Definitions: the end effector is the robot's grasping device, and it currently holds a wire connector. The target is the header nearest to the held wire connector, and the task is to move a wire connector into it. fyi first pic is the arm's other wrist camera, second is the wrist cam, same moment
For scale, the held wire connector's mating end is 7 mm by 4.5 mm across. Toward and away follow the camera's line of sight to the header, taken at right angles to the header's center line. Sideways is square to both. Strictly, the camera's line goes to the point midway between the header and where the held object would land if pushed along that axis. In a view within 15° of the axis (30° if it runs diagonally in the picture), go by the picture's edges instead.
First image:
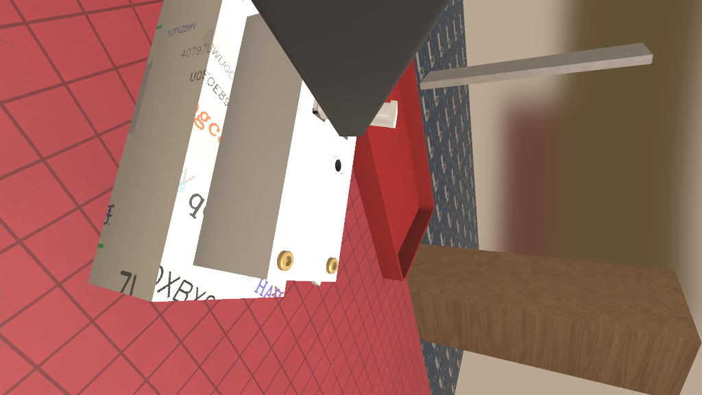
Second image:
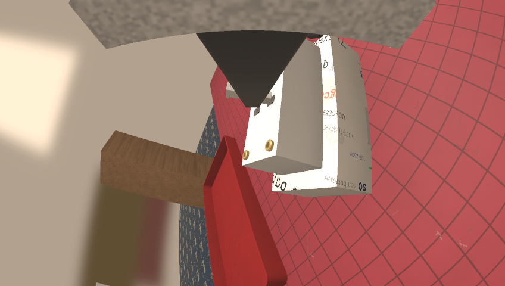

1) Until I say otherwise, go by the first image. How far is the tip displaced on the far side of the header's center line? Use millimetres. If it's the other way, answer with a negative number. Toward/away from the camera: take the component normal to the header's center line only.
-1.8
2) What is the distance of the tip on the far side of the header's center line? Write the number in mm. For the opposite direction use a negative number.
-1.8
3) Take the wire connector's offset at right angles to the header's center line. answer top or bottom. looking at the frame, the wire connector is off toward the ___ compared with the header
top
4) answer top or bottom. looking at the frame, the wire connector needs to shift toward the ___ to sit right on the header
bottom
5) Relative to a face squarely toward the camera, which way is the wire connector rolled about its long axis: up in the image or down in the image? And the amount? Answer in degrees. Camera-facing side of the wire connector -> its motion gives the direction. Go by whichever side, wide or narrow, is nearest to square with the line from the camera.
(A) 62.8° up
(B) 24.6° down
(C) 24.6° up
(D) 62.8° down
C
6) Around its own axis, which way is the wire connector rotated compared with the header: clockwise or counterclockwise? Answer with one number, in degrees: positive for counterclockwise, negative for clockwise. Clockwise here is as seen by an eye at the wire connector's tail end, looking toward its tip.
-0.3
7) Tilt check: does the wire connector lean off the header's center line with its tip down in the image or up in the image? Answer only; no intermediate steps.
Up
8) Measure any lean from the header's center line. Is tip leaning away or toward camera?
toward
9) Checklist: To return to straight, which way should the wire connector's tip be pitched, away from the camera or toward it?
The tip should be pitched 17.5° away from the camera.
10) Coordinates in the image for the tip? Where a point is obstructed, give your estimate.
(319, 107)
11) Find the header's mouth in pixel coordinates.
(319, 110)
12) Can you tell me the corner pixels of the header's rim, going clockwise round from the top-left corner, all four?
(314, 97), (327, 108), (324, 122), (311, 112)
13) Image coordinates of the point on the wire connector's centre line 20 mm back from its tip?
(383, 113)
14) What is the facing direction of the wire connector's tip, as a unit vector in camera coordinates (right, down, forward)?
[-0.98, -0.13, 0.15]
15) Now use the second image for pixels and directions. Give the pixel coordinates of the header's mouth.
(270, 101)
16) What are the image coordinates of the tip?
(270, 98)
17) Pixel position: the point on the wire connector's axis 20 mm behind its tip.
(234, 91)
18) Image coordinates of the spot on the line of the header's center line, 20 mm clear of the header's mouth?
(237, 87)
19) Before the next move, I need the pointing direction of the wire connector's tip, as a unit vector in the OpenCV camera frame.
[0.98, 0.19, 0.07]
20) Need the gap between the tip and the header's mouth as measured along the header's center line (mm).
1.3 mm
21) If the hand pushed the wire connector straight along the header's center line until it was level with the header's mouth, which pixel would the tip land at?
(272, 99)
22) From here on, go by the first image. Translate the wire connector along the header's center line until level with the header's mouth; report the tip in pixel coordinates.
(316, 108)
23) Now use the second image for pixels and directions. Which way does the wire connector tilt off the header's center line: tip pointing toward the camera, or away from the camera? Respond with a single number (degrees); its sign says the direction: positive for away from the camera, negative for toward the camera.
-17.5
